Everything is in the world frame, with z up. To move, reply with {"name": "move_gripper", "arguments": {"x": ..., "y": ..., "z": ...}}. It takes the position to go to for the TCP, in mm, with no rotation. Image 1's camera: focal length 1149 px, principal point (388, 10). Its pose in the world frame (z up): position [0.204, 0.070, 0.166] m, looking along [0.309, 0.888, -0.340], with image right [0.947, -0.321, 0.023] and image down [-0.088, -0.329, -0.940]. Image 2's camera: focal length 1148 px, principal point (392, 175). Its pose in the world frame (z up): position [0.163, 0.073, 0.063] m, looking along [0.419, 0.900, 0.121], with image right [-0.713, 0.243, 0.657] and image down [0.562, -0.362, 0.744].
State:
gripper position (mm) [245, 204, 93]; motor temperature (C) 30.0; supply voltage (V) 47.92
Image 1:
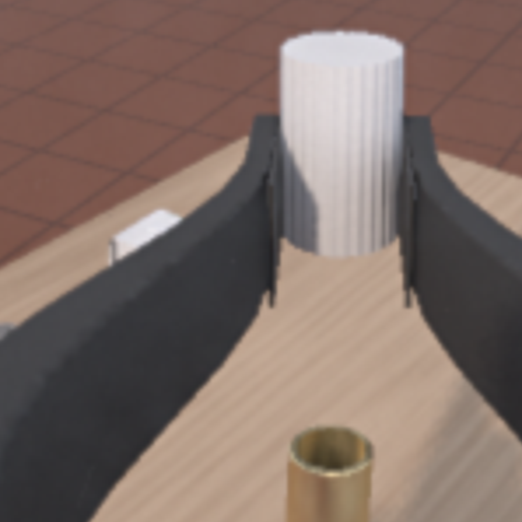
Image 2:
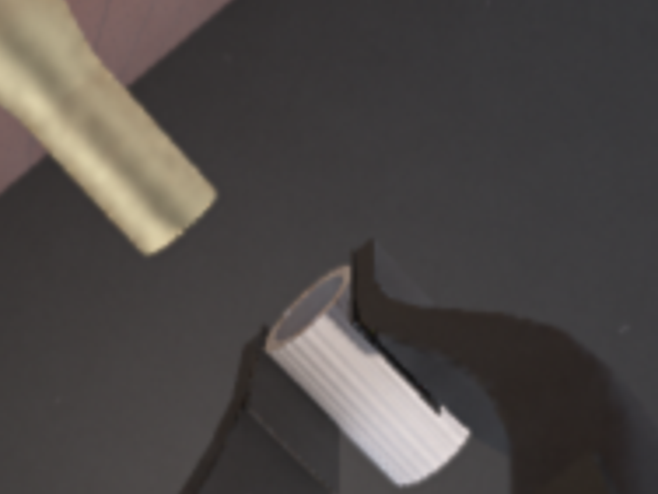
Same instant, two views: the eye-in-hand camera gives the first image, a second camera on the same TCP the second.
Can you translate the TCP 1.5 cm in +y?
{"name": "move_gripper", "arguments": {"x": 245, "y": 219, "z": 93}}

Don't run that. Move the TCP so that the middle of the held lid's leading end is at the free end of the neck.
{"name": "move_gripper", "arguments": {"x": 239, "y": 187, "z": 73}}
